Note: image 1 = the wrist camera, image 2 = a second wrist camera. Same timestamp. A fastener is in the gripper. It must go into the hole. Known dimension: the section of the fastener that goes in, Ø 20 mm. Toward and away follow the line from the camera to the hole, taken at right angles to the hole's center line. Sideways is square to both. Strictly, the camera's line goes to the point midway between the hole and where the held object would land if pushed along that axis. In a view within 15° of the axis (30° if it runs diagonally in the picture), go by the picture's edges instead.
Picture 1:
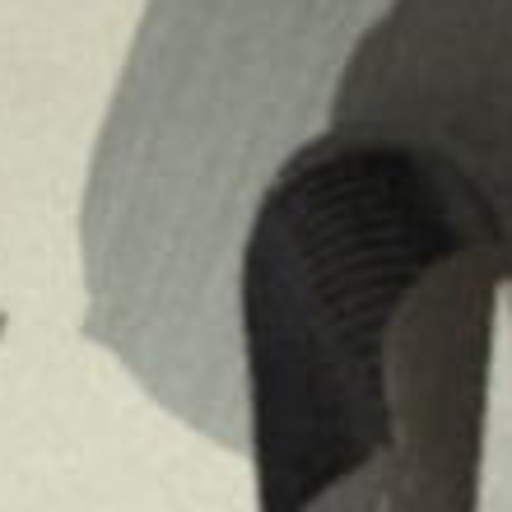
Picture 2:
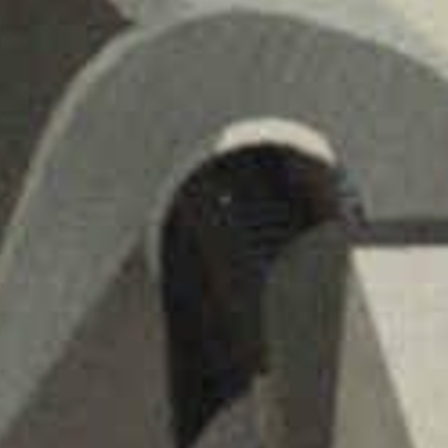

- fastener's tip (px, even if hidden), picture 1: (372, 265)
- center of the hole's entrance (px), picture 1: (380, 259)
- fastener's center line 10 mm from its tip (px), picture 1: (382, 319)
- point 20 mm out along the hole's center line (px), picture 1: (327, 343)
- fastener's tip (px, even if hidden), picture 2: (259, 237)
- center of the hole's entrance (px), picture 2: (248, 222)
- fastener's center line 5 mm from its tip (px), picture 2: (263, 257)
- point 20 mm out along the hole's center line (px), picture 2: (322, 321)
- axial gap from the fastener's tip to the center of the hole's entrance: 2.6 mm
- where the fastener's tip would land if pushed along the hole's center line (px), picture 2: (249, 225)
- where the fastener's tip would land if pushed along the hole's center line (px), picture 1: (378, 255)
